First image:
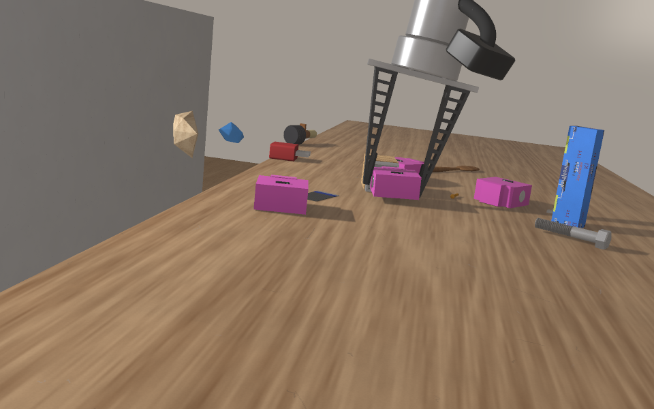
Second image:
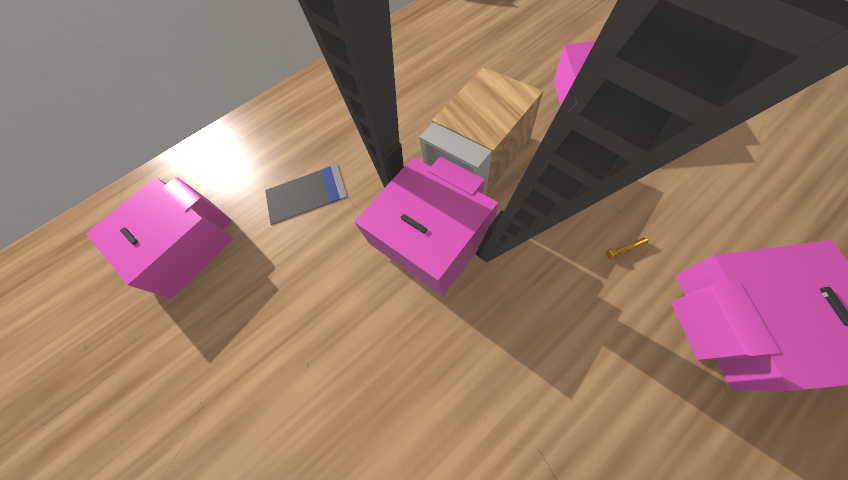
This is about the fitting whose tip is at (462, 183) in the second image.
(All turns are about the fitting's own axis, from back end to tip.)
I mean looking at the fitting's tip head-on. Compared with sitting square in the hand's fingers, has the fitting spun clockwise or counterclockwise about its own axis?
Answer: Clockwise

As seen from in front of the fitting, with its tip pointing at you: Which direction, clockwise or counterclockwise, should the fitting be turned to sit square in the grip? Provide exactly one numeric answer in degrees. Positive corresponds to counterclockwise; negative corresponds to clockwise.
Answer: 9

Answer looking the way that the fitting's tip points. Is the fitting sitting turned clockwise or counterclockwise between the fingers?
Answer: Counterclockwise

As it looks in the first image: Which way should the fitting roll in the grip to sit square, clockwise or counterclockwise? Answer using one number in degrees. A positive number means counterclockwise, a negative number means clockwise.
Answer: -9
